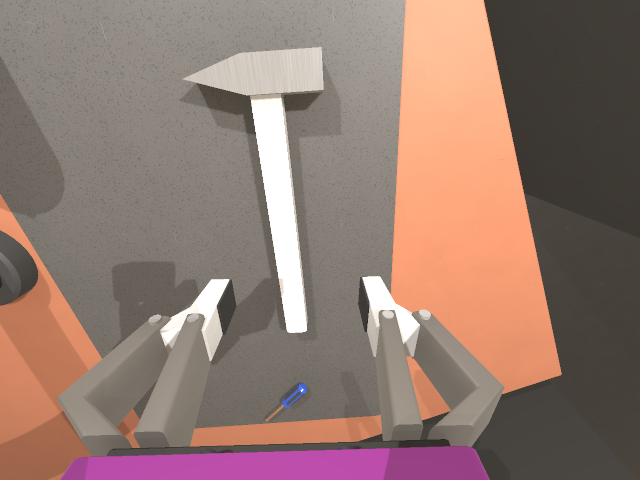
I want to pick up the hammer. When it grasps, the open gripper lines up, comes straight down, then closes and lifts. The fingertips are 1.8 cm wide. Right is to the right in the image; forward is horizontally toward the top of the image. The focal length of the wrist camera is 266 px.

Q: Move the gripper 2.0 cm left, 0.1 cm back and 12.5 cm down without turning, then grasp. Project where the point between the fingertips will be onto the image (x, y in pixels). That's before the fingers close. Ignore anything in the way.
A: (283, 212)

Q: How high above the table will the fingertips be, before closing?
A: 0.8 cm

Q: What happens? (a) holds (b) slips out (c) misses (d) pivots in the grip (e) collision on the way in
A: d

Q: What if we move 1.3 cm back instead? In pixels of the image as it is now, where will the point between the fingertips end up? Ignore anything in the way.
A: (297, 310)

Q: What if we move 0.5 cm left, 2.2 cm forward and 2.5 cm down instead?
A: (288, 234)
